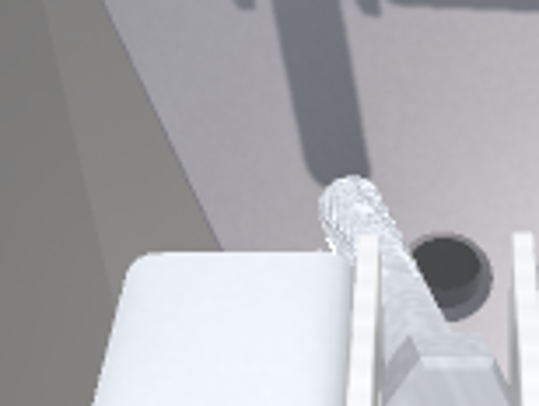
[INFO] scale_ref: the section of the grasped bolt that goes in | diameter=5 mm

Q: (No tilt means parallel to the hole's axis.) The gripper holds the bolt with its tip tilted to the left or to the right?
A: The tip is tilted to the left.

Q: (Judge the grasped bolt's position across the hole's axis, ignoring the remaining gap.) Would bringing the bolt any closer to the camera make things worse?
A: Yes

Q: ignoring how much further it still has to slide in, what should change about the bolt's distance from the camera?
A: make it farther

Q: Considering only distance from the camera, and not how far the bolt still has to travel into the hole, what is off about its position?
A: It is too close to the camera

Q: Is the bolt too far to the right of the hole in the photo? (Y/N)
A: N
